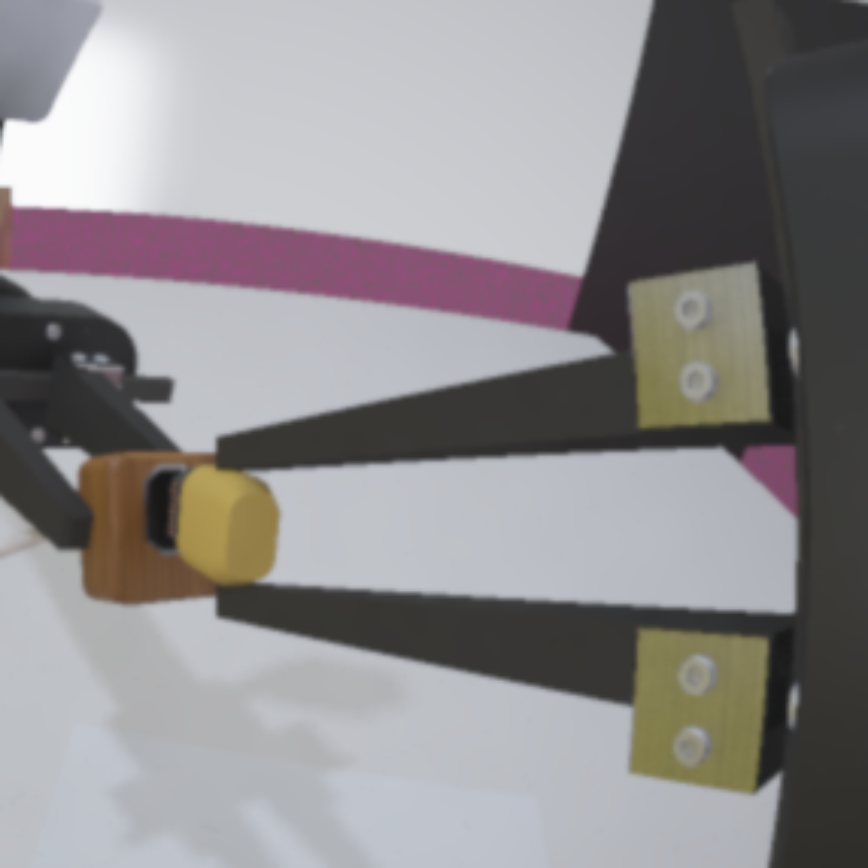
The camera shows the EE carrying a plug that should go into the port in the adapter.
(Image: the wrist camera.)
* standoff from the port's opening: 6 mm
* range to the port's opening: 19.5 cm

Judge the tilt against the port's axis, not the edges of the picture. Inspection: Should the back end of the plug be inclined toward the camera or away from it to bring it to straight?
The back end should be inclined 12.7° away from the camera.

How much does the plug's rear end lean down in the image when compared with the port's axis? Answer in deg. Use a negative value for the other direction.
9.7
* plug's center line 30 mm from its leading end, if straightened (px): [274, 504]
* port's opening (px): [165, 509]
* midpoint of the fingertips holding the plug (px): [231, 527]
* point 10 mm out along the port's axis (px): [190, 509]
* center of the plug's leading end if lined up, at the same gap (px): [179, 509]
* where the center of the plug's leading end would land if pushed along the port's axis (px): [175, 507]
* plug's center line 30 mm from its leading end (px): [243, 532]
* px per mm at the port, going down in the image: 4.5

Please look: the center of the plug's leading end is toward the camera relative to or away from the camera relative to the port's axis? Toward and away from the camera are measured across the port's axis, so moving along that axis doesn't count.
away
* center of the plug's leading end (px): [189, 507]
